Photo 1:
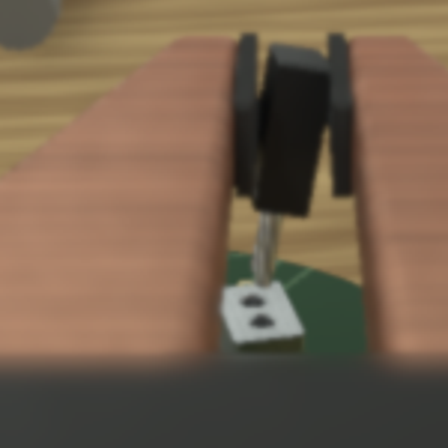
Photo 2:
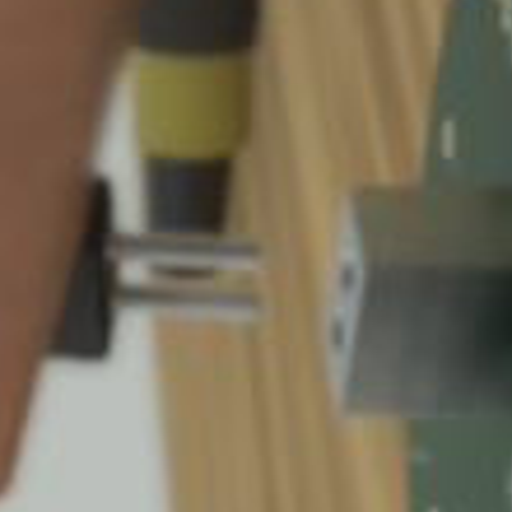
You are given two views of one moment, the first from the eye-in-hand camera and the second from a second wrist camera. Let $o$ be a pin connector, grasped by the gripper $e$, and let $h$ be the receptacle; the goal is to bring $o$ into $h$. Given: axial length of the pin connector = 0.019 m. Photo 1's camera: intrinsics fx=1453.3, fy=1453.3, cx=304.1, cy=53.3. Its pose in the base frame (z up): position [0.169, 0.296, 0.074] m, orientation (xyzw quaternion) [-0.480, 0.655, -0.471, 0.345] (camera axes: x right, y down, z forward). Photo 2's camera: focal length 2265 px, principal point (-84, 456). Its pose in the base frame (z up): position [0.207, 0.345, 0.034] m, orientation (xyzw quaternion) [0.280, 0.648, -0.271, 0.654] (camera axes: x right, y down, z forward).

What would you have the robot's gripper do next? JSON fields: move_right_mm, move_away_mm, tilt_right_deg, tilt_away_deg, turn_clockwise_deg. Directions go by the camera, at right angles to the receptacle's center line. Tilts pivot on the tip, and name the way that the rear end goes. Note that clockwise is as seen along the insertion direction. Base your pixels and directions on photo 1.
{"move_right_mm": -0.2, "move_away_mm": 1.6, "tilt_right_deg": -11, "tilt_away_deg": -8, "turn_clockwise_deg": -7}
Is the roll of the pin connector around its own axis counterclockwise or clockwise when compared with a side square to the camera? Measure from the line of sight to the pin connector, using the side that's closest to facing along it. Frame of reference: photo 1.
Counterclockwise
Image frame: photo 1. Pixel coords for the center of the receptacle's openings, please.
(257, 310)
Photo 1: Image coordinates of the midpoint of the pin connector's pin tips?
(260, 277)
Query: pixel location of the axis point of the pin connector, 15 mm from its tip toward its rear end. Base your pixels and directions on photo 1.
(293, 101)
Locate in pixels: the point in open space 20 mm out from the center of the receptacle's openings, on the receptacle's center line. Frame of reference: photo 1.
(255, 86)
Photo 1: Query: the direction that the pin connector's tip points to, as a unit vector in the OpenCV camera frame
[-0.18, 0.97, 0.18]
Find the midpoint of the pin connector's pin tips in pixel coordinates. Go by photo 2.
(259, 280)
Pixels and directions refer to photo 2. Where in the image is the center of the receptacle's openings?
(342, 304)
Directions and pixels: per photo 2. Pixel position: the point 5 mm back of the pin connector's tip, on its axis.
(147, 273)
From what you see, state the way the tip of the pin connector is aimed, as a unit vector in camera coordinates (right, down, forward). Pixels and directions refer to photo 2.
[0.97, 0.08, -0.21]
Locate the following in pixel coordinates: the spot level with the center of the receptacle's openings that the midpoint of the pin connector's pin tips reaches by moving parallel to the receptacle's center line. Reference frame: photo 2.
(347, 279)
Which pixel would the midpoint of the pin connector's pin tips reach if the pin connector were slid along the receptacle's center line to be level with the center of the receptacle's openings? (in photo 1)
(260, 320)
